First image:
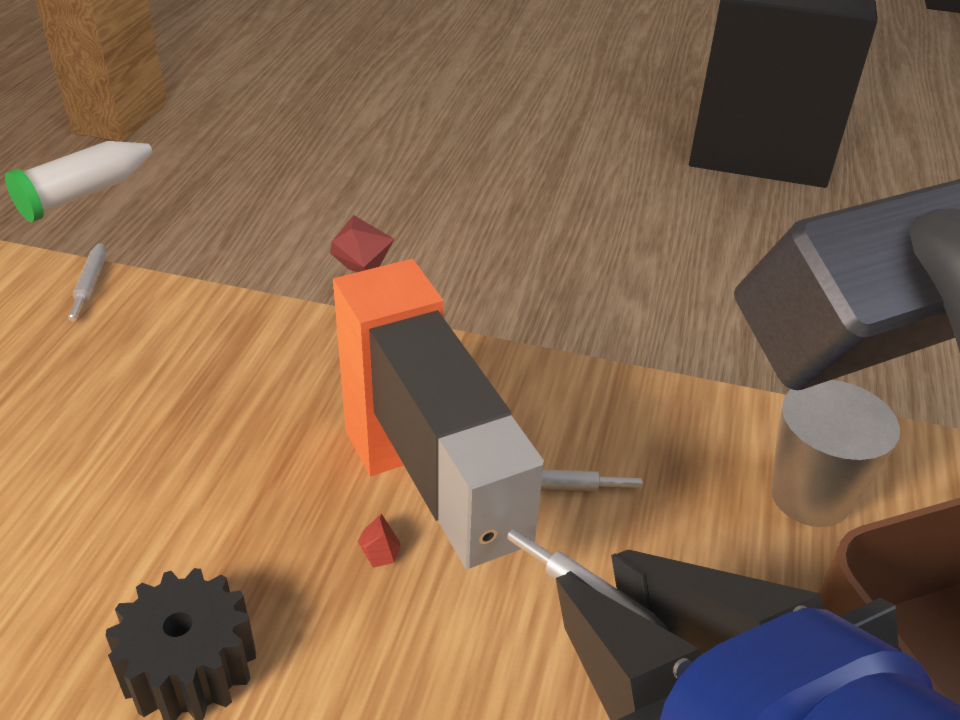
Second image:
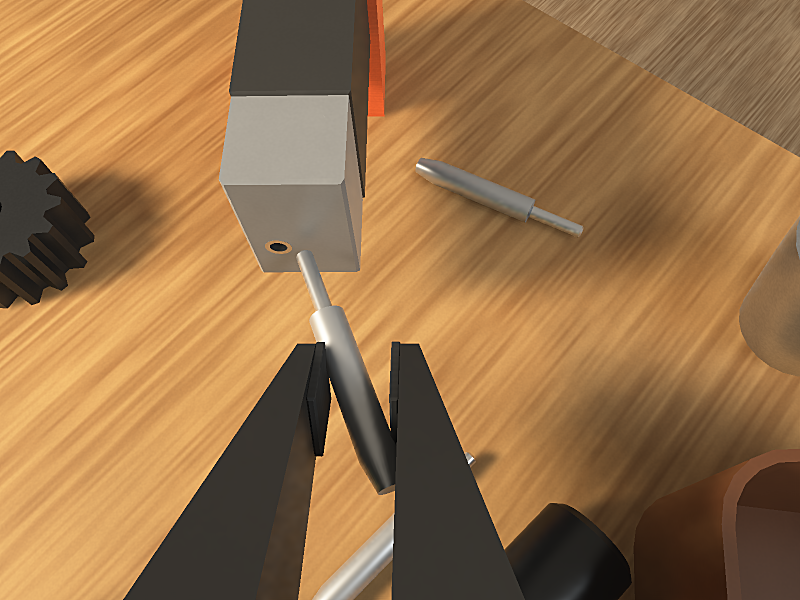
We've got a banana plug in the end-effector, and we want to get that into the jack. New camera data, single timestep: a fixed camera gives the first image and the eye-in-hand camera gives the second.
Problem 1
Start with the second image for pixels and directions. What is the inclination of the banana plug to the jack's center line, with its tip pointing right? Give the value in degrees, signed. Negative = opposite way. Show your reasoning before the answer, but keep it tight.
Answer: Tip at [303, 253]
50 mm back along its center line: [374, 446]
If it were straight, that would be at [286, 467]
The difference has a component of 83.9 px right
At about 4.91 px/mm, that's 83.9 / 4.91 = 17.1 mm
Its back end leans asin(17.1 / 50) = 20° that way, so its tip points left
Final answer: -20
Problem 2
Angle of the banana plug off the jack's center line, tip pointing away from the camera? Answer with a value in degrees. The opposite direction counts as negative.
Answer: 9
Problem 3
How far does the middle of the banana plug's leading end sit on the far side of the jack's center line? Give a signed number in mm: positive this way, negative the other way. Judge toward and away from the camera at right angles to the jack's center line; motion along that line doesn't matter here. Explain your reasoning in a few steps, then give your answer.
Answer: The second image: tip at [303, 253], jack at [278, 247]
The first image: tip at [510, 533], jack at [488, 536]
Let g be the gap along the axis, d the offset away from the second image's camera, and s the offset to the right in the second image
s ≈ 6.0 mm
In the second image it looks 0.9 mm out along the axis: 0.87 g + 0.48 d - 0.01 s = 0.9
In the first image it looks 6.5 mm across the axis (right is positive): -0.55 d + 0.83 s = 6.5
Solving: g = 2.6 mm, d = -2.8 mm
Final answer: -2.8
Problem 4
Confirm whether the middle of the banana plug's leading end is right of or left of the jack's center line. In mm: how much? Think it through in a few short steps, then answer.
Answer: Tip at [303, 253], jack at [278, 247]
Gap along the axis ≈ 2.6 mm
Pushed straight in, it lands at [304, 244]
Its miss has a component of 25.4 px right
Scale that way ≈ 4.22 px/mm
Offset = 25.4 / 4.22 = 6.0 mm
Final answer: right, 6.0 mm
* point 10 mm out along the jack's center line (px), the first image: [502, 559]
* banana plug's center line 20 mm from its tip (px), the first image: [558, 565]
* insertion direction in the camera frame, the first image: [-0.44, -0.60, 0.67]
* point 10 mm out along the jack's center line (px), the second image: [274, 284]
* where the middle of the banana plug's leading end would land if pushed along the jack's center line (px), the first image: [506, 527]
